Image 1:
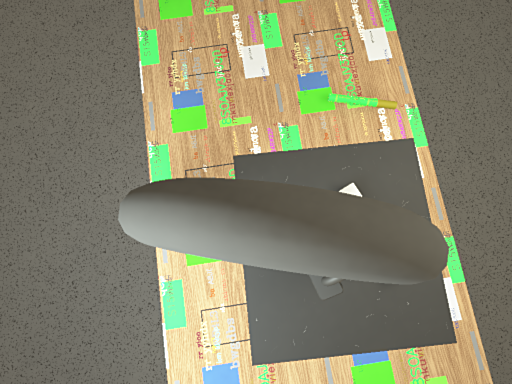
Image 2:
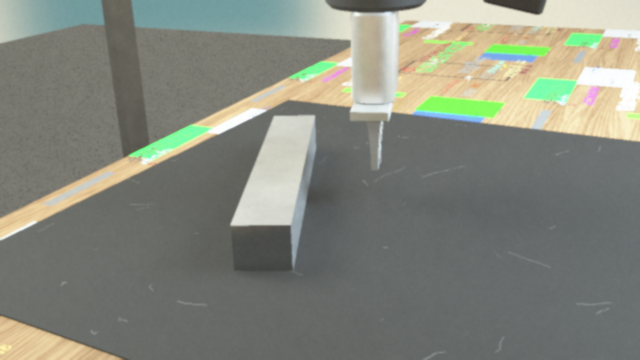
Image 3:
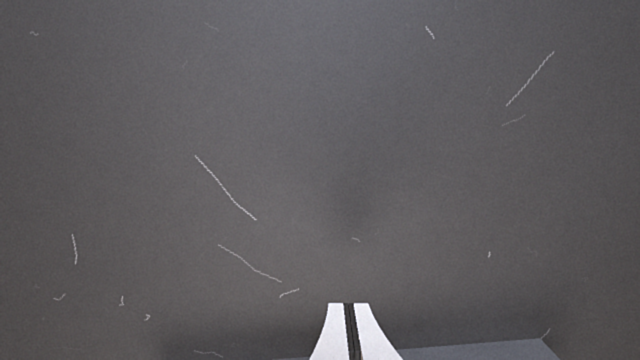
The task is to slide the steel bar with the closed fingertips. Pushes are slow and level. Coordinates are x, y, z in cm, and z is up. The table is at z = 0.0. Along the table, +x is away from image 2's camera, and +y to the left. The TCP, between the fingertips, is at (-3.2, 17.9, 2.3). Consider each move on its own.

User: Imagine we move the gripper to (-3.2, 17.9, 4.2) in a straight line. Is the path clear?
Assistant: Yes.

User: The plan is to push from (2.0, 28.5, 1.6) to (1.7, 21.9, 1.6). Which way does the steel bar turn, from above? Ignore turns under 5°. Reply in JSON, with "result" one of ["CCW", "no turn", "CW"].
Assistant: {"result": "CW"}

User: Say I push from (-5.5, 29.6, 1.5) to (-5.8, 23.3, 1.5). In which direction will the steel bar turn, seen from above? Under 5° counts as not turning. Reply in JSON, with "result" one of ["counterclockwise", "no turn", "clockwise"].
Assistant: {"result": "counterclockwise"}

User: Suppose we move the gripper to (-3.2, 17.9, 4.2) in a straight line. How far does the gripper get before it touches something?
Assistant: All the way

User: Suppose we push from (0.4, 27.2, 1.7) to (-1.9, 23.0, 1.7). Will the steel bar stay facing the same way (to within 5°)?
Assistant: No

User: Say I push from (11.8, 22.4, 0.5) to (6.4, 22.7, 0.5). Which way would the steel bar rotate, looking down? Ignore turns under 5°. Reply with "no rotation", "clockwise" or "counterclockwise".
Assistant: no rotation

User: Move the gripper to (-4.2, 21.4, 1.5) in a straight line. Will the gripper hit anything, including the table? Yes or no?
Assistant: No

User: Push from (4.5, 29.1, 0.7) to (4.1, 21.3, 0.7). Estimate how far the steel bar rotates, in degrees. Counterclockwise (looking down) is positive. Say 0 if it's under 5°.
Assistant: -21

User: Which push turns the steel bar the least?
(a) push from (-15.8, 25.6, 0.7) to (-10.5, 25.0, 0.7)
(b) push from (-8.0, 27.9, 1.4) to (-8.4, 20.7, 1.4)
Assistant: (a)

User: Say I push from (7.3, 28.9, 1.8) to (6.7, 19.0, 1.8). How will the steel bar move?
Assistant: It slides, and turns clockwise by about 25° (seen from above).

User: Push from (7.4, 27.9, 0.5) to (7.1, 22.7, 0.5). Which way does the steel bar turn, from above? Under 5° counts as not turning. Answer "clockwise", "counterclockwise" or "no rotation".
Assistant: clockwise
